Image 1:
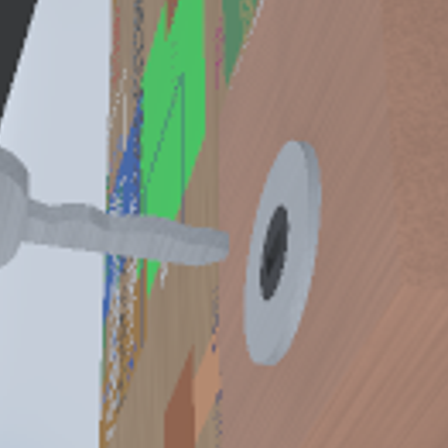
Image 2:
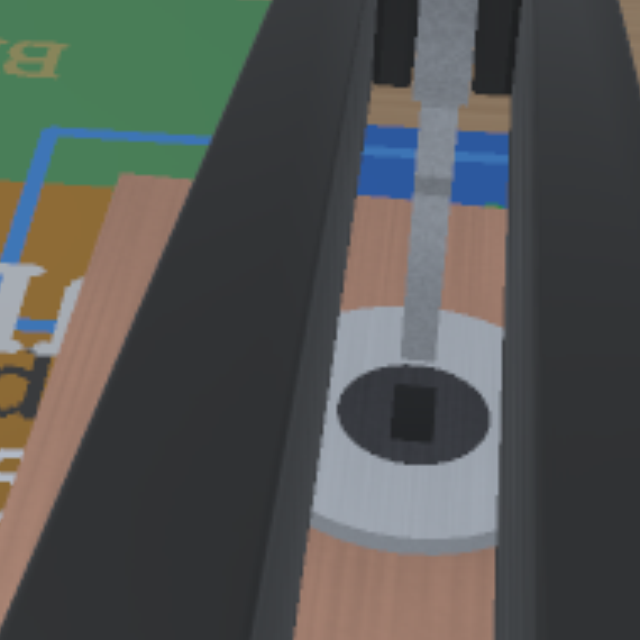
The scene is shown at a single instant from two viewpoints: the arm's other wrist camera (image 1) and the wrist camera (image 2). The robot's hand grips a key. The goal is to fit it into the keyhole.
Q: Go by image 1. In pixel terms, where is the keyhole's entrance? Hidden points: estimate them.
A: (274, 253)
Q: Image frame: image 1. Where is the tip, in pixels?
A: (227, 246)
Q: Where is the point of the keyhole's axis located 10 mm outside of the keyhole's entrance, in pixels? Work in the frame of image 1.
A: (197, 242)
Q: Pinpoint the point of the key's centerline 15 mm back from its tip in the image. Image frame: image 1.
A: (110, 230)
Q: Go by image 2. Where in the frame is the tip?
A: (418, 353)
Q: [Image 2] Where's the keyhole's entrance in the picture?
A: (413, 413)
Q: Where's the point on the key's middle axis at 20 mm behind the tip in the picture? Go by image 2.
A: (437, 134)
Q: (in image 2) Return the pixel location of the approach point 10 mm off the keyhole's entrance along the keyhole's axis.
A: (422, 311)
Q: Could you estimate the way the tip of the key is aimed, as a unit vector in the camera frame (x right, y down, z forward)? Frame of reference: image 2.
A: [-0.04, 0.88, 0.48]
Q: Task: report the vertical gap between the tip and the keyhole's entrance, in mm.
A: 6.1
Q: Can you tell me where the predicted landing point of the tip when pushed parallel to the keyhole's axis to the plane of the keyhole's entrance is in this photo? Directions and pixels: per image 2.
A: (412, 414)
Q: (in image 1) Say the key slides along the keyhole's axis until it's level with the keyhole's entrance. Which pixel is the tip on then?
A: (274, 252)
